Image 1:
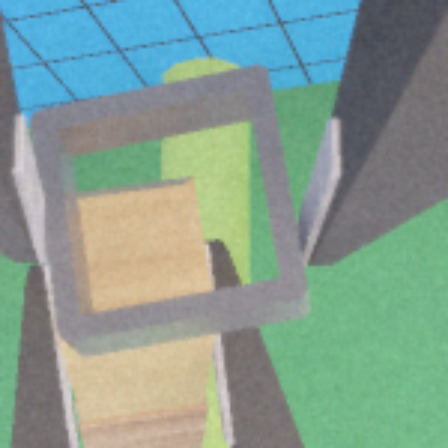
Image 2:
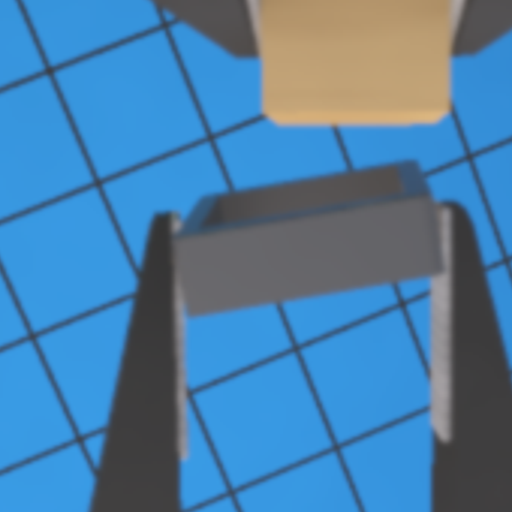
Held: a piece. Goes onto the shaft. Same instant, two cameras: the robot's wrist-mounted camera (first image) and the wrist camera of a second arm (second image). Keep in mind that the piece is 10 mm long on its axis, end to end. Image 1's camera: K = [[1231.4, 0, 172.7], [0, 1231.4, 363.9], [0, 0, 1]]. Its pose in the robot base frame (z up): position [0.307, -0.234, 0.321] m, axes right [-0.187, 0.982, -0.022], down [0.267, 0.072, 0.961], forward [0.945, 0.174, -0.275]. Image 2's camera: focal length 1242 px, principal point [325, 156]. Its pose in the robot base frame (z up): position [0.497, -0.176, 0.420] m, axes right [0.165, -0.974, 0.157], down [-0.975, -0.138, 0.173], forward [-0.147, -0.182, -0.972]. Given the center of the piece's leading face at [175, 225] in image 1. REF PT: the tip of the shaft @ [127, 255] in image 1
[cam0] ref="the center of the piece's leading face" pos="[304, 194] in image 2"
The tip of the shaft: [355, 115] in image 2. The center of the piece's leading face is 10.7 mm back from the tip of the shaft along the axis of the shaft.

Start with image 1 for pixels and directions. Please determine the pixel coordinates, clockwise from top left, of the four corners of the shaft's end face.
[52, 202], [183, 184], [203, 309], [69, 327]
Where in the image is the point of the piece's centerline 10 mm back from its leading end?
[164, 202]
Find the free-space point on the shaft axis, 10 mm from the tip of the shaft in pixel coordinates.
[125, 231]
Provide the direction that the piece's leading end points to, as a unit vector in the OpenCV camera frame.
[0.15, 0.20, 0.97]
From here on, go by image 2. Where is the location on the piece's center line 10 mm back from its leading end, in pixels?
[317, 264]
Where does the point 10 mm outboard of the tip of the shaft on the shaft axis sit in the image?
[356, 188]
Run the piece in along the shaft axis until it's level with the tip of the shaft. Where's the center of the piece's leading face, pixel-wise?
[303, 116]
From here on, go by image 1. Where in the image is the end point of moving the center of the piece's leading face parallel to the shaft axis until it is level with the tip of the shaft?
[174, 250]
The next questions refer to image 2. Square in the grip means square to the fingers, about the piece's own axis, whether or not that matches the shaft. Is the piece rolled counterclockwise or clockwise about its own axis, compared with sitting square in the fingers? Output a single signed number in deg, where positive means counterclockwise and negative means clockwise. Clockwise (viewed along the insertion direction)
9
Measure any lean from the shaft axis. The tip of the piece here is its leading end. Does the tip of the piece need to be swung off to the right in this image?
Yes.
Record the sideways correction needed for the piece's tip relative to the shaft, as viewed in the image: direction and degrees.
Right, 9°
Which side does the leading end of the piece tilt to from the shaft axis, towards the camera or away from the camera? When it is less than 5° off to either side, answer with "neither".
neither
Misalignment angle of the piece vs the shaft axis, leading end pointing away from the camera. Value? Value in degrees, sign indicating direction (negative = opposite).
1
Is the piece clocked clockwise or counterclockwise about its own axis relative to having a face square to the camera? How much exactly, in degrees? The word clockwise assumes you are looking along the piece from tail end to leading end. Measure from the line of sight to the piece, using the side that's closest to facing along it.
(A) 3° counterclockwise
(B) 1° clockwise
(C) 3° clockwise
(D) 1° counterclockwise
A
